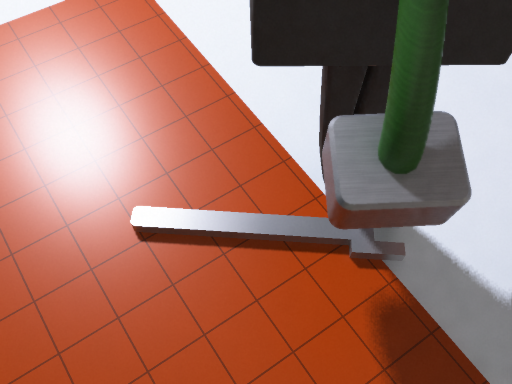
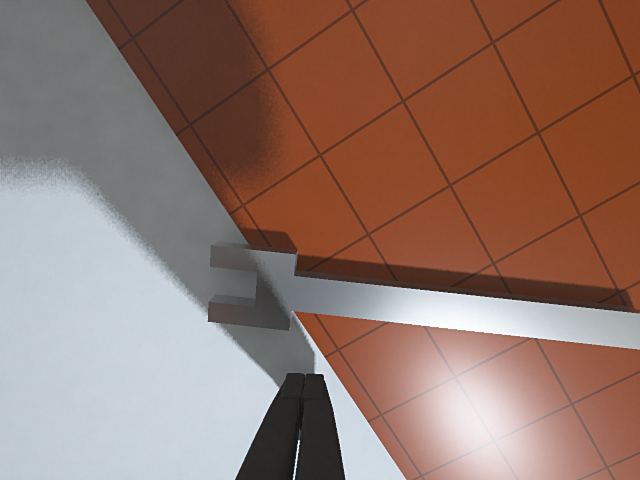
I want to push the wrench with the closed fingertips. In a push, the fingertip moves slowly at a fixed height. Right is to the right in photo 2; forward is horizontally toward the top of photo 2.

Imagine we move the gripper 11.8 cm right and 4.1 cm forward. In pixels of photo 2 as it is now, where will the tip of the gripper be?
(619, 304)

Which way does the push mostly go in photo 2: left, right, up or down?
right

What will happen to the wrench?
It slides, and turns counterclockwise by about 10° (seen from above).
